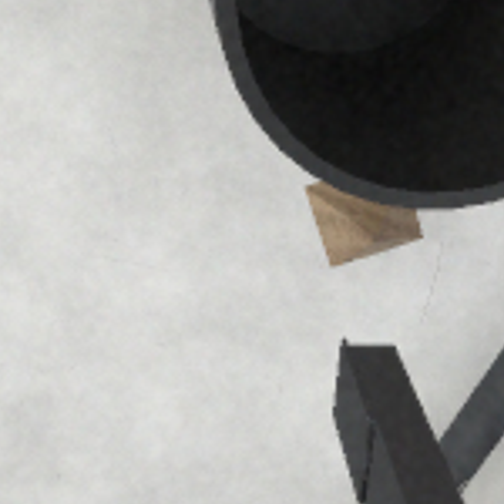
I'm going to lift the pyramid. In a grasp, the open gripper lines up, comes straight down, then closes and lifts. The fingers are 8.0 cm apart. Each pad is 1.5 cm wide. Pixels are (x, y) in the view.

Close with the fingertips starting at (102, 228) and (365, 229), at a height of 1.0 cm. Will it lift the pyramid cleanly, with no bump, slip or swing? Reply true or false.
false
